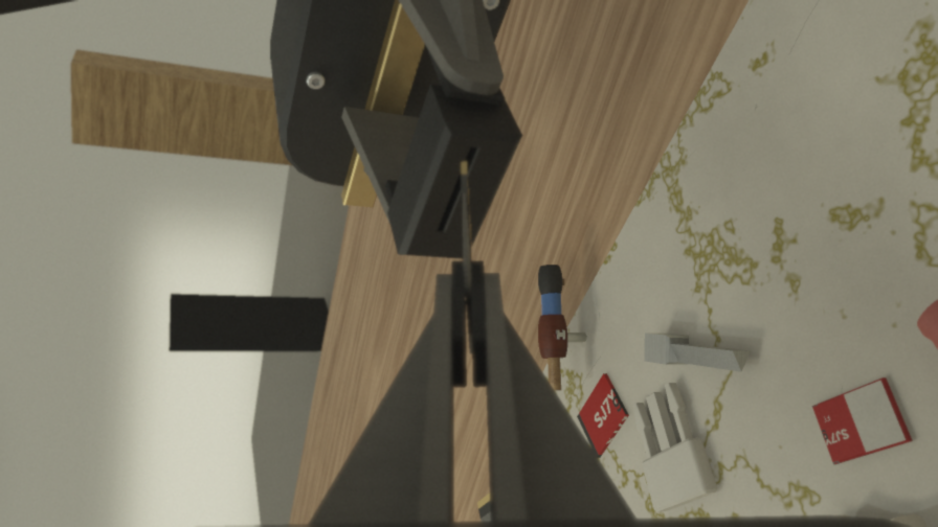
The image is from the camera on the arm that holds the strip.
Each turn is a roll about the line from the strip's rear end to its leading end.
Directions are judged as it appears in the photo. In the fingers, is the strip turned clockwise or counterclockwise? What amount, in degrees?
counterclockwise, 2 deg

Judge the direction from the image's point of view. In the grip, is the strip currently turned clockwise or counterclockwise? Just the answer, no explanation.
counterclockwise
